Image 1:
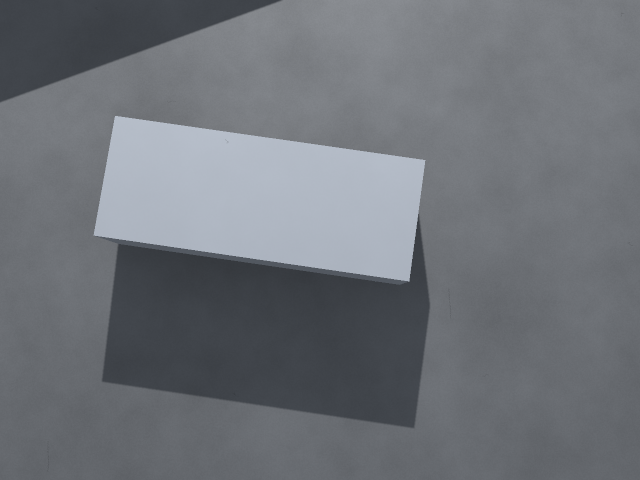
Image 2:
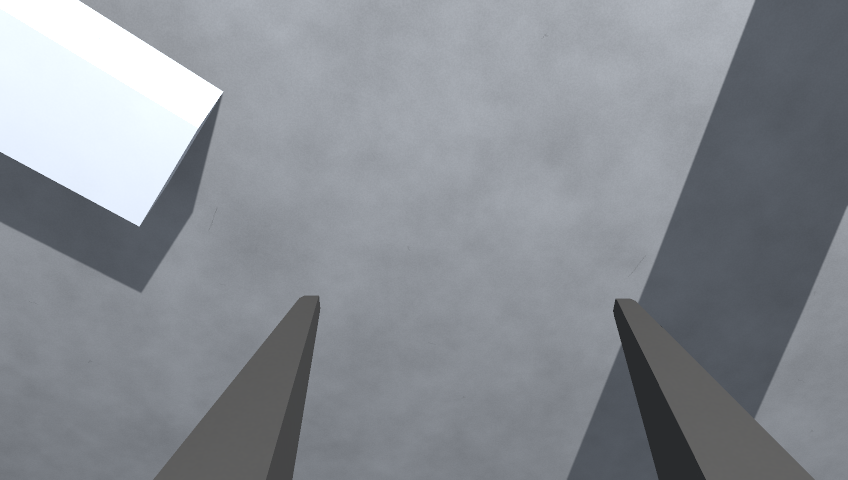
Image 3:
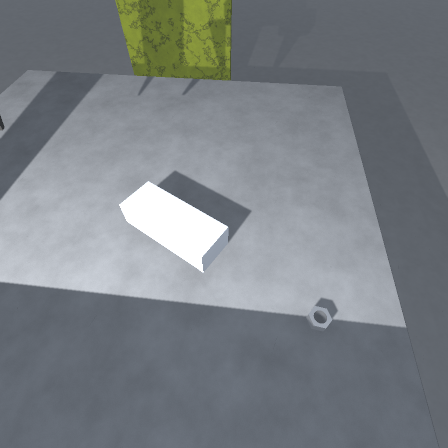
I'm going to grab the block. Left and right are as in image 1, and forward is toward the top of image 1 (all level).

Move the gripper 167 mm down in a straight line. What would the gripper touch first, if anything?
Nothing
